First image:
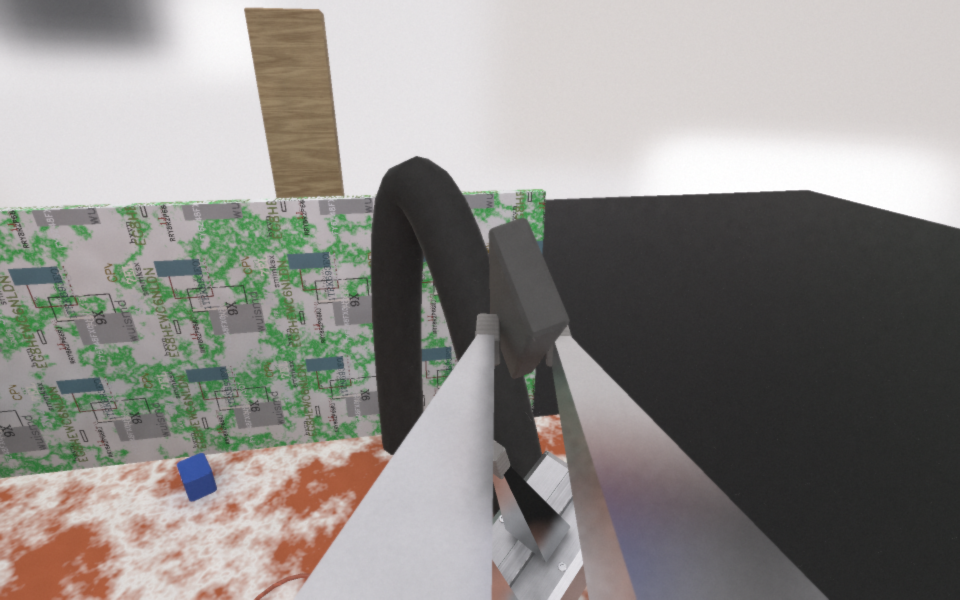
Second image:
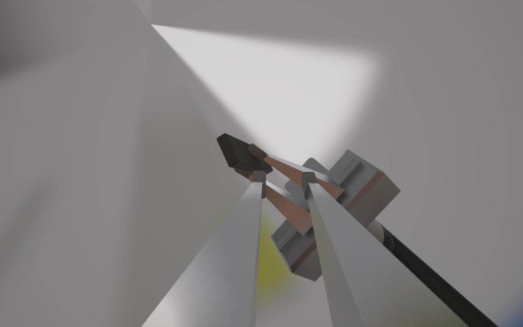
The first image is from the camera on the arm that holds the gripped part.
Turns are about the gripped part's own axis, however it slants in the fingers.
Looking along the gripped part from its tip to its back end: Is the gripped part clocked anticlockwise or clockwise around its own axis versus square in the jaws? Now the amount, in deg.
Clockwise, 21 degrees
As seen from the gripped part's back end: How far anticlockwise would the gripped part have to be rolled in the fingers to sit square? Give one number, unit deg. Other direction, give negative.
-21
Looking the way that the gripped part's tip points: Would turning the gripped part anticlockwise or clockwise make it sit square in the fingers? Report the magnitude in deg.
Clockwise, 21 degrees
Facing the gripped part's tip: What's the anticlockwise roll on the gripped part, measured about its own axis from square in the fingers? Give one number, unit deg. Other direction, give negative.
-21
